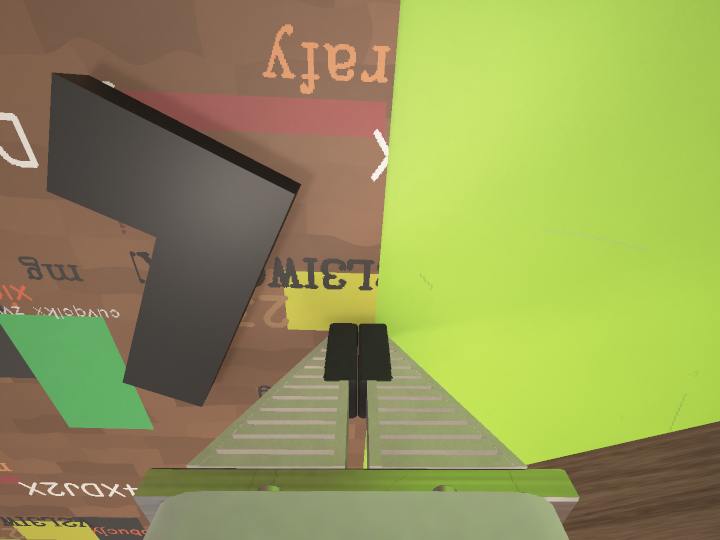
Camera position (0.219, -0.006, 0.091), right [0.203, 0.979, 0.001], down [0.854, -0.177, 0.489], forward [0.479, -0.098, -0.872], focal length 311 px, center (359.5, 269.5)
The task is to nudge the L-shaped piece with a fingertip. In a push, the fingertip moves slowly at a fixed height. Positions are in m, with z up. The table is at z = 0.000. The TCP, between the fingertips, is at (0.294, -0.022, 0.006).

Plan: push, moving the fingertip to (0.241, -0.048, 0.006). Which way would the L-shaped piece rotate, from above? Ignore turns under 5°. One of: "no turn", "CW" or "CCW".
CCW

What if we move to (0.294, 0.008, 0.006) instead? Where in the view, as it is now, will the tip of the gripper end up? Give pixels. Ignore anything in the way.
(441, 327)

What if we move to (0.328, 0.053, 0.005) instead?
(564, 373)

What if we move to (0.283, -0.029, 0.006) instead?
(333, 319)

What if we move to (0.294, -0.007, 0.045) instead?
(419, 437)
